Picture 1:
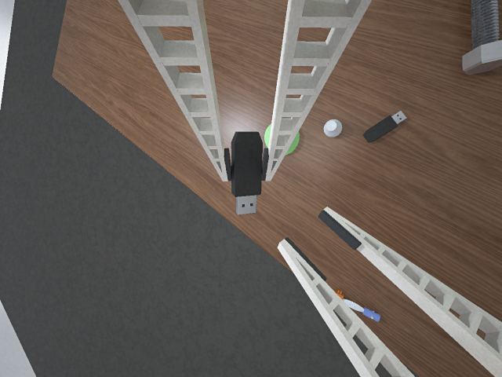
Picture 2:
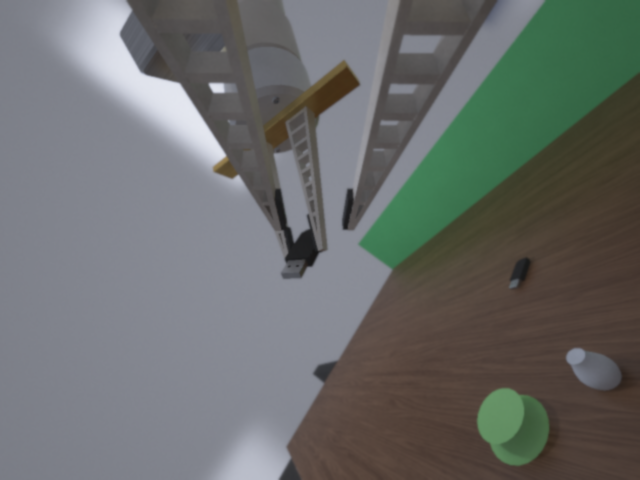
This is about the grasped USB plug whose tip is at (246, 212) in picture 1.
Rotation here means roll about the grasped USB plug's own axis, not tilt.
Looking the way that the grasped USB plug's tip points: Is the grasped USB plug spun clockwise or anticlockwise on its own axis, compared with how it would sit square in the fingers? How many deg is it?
Anticlockwise, 18 deg
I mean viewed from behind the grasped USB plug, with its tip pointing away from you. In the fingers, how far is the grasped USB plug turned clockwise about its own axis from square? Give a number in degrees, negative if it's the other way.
-18
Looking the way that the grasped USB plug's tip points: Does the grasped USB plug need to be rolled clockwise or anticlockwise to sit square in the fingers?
Clockwise
